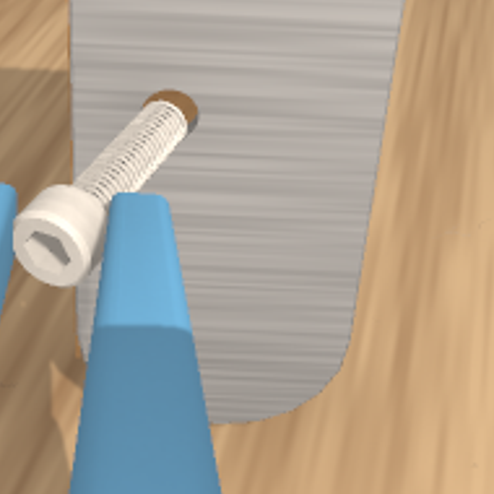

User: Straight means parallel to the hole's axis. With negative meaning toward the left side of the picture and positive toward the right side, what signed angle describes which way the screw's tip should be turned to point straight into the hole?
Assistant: -23°
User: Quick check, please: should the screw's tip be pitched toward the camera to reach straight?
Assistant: No
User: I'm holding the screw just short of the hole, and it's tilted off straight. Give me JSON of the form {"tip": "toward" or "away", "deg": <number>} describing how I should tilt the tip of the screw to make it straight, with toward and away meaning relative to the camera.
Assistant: {"tip": "away", "deg": 2}
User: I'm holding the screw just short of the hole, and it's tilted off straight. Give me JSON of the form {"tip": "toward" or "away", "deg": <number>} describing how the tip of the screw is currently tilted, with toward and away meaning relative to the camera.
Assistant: {"tip": "toward", "deg": 2}
